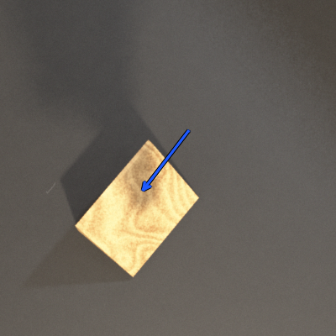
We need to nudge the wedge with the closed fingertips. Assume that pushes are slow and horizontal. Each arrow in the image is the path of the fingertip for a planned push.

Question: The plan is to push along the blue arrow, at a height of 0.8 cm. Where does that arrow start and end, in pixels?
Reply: From (188, 131) to (143, 189)

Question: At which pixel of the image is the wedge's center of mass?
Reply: (131, 205)

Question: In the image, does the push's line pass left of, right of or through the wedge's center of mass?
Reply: Through it

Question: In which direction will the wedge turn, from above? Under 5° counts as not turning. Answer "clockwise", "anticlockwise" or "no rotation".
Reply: no rotation
